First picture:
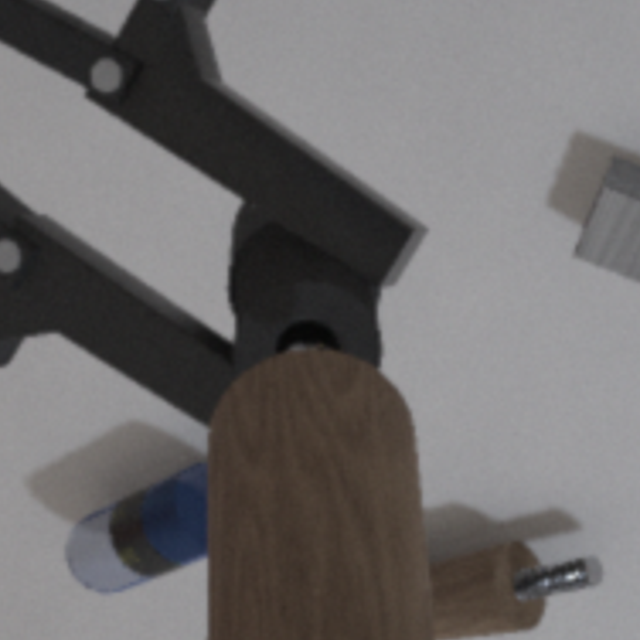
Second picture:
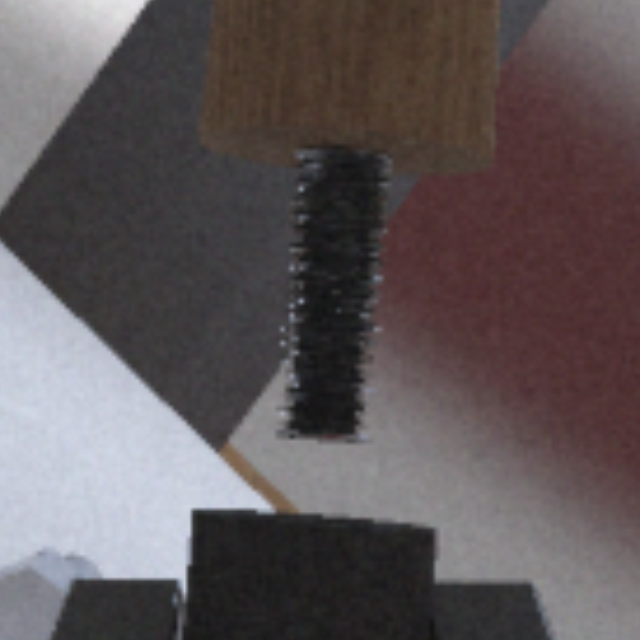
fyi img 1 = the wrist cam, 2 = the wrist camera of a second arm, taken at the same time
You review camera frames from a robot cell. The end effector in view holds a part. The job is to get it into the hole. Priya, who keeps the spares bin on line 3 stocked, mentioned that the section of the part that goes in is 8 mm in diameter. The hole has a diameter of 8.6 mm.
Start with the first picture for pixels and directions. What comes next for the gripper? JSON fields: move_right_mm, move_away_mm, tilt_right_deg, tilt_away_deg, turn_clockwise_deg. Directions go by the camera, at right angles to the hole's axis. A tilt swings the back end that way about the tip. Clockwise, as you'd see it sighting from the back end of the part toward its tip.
{"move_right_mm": 0.1, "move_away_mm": 0.0, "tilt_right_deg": 0, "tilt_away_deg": 0, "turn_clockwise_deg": 0}
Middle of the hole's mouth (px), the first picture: (307, 352)
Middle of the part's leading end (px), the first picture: (308, 370)
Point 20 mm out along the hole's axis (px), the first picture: (311, 413)
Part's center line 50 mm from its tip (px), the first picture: (317, 561)
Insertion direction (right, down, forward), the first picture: [0.07, -0.22, 0.97]
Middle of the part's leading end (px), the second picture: (322, 440)
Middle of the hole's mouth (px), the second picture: (315, 519)
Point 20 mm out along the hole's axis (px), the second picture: (335, 268)
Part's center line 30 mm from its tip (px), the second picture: (352, 64)
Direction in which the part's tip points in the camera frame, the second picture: [-0.08, 1.00, -0.01]
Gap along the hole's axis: 6 mm
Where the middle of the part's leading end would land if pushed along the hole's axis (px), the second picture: (315, 519)
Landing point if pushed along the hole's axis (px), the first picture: (307, 352)
